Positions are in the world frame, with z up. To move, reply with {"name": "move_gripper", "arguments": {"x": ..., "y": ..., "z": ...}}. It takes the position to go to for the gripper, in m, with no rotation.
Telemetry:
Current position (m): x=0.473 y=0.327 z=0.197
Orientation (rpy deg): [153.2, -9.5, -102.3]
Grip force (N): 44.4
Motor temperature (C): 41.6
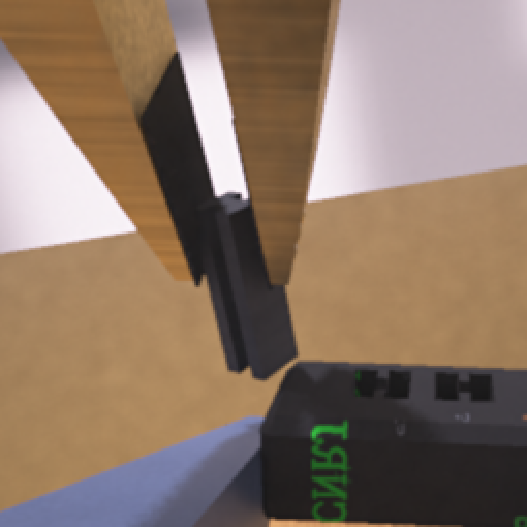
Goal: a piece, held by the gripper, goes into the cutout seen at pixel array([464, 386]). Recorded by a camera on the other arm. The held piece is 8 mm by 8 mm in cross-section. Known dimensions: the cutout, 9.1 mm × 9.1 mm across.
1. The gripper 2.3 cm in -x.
{"name": "move_gripper", "arguments": {"x": 0.450, "y": 0.327, "z": 0.197}}
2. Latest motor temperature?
41.6 C
